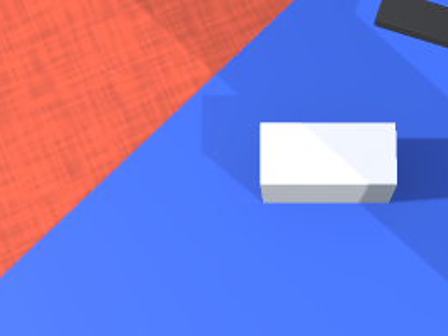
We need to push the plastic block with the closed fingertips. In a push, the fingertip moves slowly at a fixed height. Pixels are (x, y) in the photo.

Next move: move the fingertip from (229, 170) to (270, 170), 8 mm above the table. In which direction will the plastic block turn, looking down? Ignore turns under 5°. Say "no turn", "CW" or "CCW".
no turn
